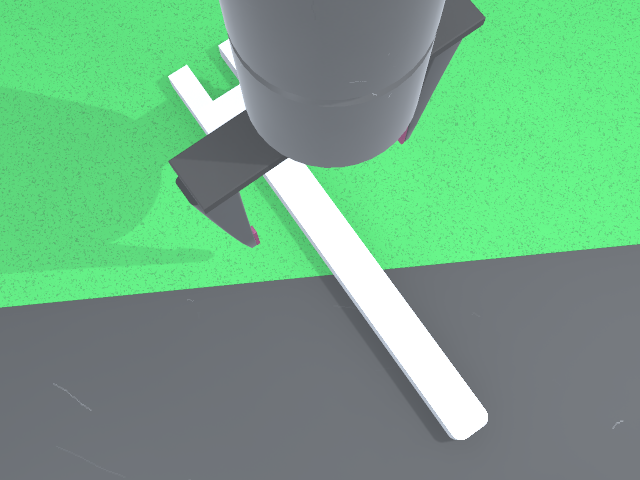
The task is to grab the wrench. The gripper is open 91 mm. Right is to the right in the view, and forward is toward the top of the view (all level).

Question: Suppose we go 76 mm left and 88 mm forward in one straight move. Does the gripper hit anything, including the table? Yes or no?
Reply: No
